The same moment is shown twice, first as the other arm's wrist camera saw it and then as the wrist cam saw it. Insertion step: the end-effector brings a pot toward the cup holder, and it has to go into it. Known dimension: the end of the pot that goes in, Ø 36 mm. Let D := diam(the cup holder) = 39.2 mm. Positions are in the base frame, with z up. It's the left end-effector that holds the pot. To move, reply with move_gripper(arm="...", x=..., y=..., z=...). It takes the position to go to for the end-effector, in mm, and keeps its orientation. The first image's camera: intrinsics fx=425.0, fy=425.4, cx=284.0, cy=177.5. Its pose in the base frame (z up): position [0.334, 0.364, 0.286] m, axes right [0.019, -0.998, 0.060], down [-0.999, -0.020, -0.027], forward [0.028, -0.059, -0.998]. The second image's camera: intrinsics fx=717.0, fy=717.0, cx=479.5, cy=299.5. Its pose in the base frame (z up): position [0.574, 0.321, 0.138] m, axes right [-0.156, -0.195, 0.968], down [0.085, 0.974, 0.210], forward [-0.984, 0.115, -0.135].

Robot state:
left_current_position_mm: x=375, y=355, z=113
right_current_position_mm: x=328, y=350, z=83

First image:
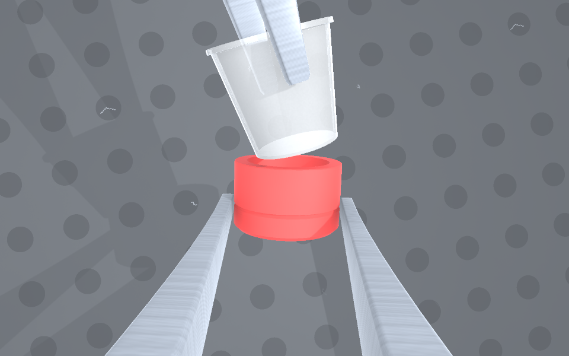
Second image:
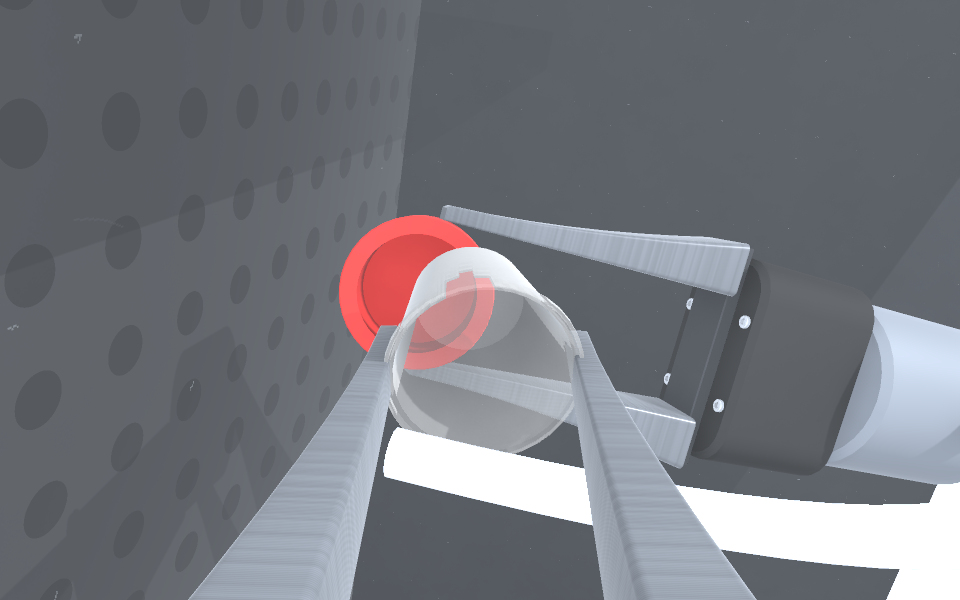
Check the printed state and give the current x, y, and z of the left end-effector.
x=375, y=355, z=113
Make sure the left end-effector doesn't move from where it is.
move_gripper(arm="left", x=375, y=355, z=113)
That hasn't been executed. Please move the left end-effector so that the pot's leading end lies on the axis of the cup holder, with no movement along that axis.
move_gripper(arm="left", x=378, y=357, z=97)
